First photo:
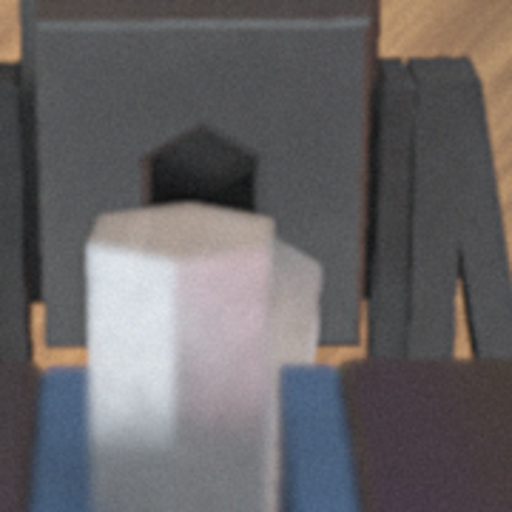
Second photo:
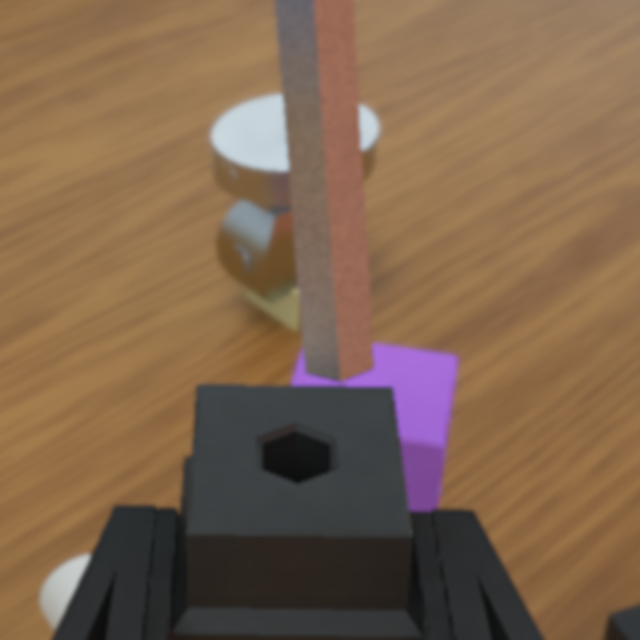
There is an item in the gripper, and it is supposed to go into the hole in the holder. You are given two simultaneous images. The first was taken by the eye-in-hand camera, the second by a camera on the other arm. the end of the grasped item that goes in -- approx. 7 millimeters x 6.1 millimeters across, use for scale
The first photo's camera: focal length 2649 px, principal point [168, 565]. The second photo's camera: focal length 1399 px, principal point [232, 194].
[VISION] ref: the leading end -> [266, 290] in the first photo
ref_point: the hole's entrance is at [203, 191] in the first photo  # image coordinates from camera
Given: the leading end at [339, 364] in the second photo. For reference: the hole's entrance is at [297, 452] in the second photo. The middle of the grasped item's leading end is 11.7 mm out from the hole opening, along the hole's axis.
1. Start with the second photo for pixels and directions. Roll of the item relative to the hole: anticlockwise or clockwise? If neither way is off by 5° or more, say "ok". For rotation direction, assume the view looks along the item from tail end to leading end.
ok
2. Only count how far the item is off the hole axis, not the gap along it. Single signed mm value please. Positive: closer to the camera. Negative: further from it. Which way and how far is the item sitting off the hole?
1
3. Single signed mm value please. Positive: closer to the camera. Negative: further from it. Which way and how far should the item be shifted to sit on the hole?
-1
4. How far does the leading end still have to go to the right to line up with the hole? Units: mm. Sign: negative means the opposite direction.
-4
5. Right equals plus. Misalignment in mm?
4 mm
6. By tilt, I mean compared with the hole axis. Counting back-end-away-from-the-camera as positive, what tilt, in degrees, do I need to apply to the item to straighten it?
-5 degrees
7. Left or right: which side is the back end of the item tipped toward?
Left
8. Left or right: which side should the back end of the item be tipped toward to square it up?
Right
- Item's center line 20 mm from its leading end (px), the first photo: [244, 409]
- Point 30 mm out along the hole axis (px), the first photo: [213, 399]
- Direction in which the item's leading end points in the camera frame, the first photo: [0.09, -0.40, 0.91]
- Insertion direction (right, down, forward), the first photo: [-0.01, -0.48, 0.88]
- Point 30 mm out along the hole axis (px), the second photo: [305, 175]
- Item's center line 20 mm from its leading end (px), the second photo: [324, 158]
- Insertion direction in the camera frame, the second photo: [0.00, 0.86, 0.51]
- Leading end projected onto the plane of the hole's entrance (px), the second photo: [334, 464]
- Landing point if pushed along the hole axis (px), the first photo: [259, 216]
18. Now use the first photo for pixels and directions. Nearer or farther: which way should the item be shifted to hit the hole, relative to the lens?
Nearer
